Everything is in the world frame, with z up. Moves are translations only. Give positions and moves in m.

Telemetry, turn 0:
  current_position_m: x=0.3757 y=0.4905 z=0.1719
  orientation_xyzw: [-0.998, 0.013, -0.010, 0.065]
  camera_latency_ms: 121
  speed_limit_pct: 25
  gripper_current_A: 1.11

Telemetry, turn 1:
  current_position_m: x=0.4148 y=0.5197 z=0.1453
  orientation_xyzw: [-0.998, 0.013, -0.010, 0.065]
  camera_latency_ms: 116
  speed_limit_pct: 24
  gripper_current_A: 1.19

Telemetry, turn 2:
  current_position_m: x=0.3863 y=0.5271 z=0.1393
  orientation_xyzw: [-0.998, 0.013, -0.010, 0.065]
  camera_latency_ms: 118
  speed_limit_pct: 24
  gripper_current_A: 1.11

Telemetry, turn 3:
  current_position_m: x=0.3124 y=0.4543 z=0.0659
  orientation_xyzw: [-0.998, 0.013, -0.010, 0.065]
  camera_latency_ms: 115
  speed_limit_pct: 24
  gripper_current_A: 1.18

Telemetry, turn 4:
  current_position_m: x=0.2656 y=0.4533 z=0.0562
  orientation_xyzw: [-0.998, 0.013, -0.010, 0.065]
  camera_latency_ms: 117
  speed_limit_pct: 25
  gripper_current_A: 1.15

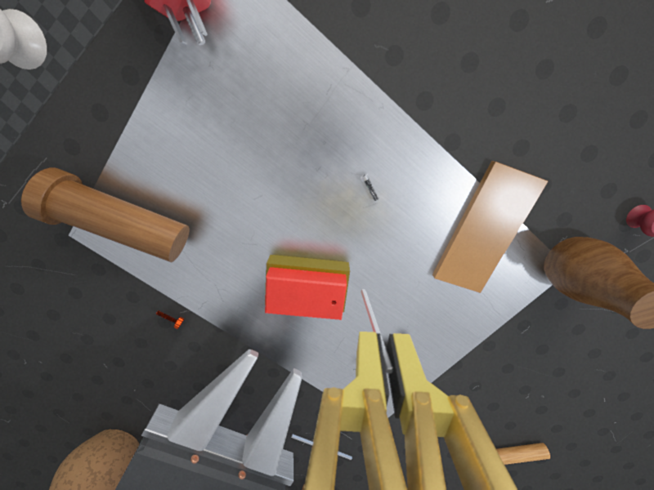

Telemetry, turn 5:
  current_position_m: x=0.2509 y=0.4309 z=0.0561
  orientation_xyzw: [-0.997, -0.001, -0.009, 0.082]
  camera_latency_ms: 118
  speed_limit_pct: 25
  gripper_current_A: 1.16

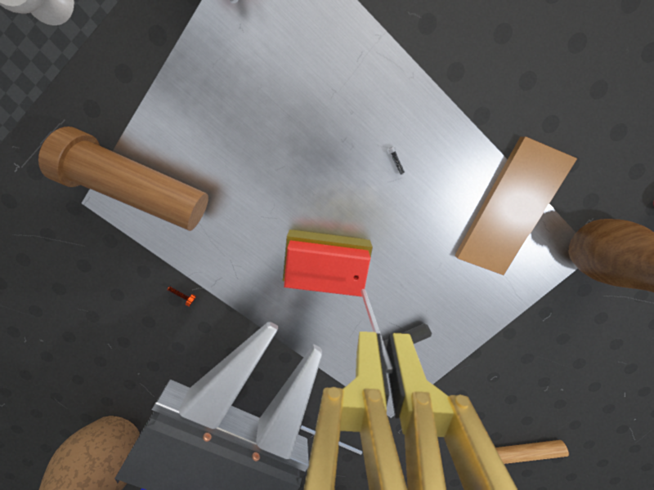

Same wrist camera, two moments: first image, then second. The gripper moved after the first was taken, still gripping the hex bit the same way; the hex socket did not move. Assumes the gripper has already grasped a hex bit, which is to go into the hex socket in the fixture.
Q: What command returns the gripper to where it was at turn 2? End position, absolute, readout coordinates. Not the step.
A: x=0.3863 y=0.5271 z=0.1393
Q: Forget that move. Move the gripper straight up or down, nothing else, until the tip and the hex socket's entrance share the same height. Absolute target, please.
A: x=0.2509 y=0.4309 z=0.0432
